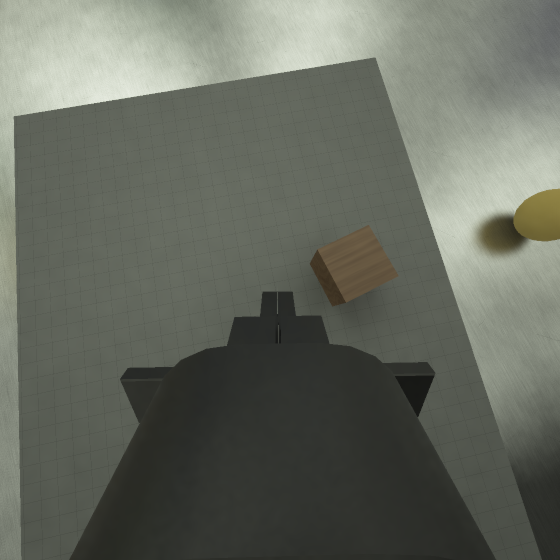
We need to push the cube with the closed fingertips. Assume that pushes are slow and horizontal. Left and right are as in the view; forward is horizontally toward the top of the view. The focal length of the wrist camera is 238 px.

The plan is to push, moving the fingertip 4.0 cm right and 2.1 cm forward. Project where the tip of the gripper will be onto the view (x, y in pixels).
(342, 270)

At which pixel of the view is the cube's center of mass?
(348, 269)

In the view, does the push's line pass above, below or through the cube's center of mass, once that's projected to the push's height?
Through it

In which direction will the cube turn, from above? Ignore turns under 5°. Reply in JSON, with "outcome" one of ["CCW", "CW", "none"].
{"outcome": "none"}

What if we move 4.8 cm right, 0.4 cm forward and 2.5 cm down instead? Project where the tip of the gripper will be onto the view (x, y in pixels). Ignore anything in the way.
(344, 300)

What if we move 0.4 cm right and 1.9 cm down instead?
(284, 305)

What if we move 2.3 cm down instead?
(277, 305)

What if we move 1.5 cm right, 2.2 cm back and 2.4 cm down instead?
(299, 337)

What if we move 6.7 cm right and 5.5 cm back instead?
(394, 399)

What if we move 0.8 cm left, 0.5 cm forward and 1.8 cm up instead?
(262, 290)
